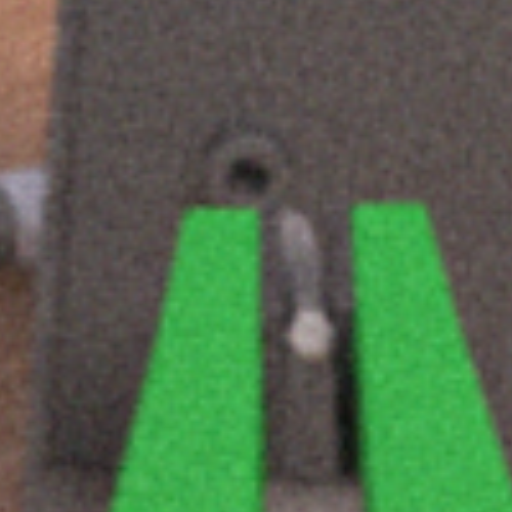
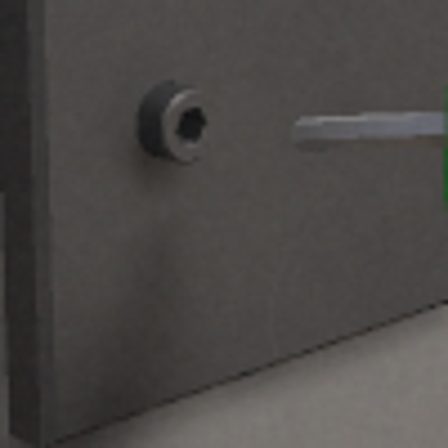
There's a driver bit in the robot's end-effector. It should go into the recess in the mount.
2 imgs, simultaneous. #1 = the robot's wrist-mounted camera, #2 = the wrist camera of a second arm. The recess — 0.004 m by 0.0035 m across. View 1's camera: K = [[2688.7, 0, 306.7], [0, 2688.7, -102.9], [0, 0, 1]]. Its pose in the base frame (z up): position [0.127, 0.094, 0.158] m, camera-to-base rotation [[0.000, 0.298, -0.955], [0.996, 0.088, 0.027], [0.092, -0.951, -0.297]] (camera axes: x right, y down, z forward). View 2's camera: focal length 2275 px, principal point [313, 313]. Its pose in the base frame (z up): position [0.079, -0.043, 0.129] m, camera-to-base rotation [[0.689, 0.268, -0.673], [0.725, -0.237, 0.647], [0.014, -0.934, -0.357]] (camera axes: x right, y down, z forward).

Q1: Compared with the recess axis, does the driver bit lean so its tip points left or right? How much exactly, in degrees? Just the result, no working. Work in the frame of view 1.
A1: left, 1 degree
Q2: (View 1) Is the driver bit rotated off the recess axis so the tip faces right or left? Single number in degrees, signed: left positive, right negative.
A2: 1
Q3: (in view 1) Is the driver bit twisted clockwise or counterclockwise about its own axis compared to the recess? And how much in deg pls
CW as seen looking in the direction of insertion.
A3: Hard to tell from this view: probably between 18 degrees clockwise and 15 degrees counterclockwise. I'd look again from closer, or from another side.
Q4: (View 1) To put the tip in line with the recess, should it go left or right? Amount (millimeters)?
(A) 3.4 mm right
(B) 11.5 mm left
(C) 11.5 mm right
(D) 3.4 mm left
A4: D
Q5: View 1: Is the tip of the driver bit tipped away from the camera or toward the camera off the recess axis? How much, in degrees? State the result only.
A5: away, 14 degrees
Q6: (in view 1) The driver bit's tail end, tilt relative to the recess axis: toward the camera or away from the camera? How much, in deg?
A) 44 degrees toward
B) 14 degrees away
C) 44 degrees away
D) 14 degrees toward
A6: D
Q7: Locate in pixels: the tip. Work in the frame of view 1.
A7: [289, 229]
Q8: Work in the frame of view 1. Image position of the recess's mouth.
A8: [246, 180]
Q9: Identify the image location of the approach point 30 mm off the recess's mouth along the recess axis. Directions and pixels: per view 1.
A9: [248, 341]
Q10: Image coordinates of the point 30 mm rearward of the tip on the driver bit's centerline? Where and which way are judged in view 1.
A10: [306, 308]
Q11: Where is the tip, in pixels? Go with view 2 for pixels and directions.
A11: [301, 135]
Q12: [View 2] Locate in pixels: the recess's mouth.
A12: [191, 127]
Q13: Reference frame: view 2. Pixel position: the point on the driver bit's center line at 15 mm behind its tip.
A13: [414, 130]
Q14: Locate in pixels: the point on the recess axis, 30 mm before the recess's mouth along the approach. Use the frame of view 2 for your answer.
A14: [417, 197]
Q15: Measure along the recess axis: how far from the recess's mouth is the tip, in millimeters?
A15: 11.9 mm
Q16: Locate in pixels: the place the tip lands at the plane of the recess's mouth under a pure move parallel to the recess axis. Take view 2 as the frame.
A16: [216, 109]
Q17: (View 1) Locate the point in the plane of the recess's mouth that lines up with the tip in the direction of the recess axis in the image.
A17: [286, 171]
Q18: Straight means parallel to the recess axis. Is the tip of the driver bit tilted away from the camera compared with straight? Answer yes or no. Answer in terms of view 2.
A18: yes
